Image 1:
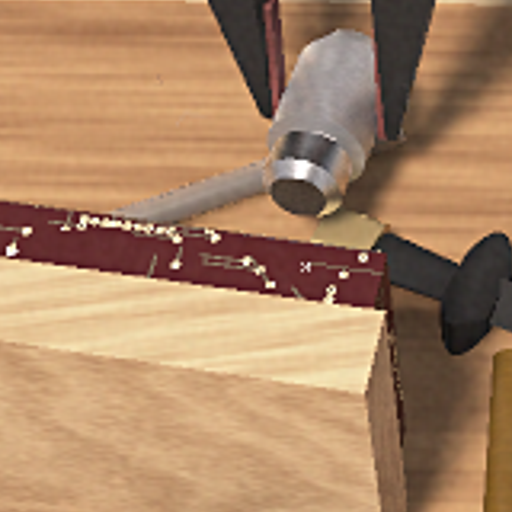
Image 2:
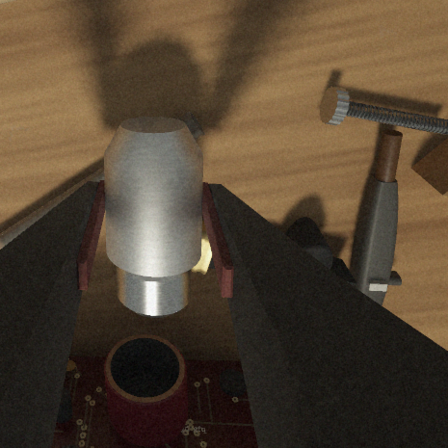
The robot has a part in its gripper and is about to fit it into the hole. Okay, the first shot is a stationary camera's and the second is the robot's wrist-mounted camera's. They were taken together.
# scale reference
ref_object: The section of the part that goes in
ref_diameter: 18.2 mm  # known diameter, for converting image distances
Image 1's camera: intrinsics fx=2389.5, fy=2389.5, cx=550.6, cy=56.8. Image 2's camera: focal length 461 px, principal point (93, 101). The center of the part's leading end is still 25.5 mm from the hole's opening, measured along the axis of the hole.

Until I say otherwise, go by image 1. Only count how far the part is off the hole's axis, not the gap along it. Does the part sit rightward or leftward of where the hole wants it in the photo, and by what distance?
Rightward, 2.6 mm
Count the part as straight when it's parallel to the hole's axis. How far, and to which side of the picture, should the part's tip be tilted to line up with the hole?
4° to the right
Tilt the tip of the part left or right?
Right
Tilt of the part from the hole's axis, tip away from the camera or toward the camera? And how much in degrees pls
toward, 6°
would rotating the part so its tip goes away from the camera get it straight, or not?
yes
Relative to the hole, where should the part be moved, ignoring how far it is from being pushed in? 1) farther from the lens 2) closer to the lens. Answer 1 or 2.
1
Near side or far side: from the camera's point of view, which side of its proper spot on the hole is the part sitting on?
Near side
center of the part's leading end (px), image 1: (298, 196)
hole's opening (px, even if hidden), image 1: (255, 302)
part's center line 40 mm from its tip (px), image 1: (347, 69)
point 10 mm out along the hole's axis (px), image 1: (266, 263)
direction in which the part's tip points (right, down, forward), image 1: [-0.21, 0.69, -0.69]
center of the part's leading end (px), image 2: (153, 300)
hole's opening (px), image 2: (144, 365)
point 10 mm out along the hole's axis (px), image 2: (142, 337)
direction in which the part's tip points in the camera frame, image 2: [0.03, 0.98, 0.21]
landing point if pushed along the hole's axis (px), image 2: (158, 378)
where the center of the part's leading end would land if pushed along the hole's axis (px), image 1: (270, 294)
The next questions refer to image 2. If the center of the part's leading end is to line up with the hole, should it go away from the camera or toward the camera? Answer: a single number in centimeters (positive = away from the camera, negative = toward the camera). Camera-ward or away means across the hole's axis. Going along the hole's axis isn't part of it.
+0.40
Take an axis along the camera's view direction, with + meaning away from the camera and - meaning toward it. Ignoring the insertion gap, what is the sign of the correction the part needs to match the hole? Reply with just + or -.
+
